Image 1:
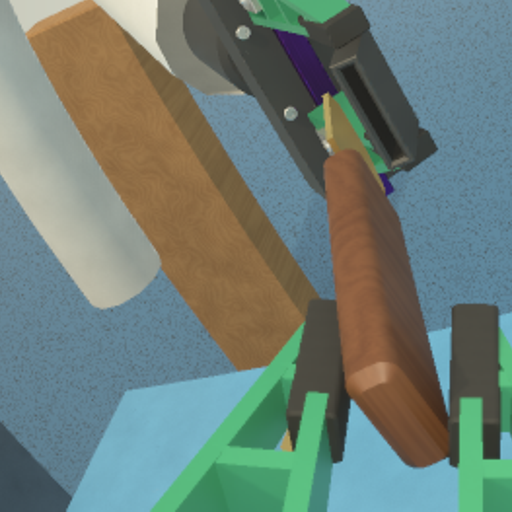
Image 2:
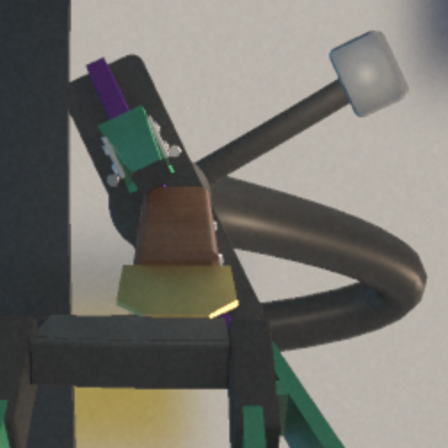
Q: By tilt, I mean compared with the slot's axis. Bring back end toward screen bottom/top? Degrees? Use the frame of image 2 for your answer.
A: Toward screen bottom, 11°

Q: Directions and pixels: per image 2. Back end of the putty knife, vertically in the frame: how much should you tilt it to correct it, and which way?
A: 11°, down

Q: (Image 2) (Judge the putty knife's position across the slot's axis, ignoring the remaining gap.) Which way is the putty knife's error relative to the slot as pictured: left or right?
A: Right

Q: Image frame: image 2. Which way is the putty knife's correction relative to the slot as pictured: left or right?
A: Left
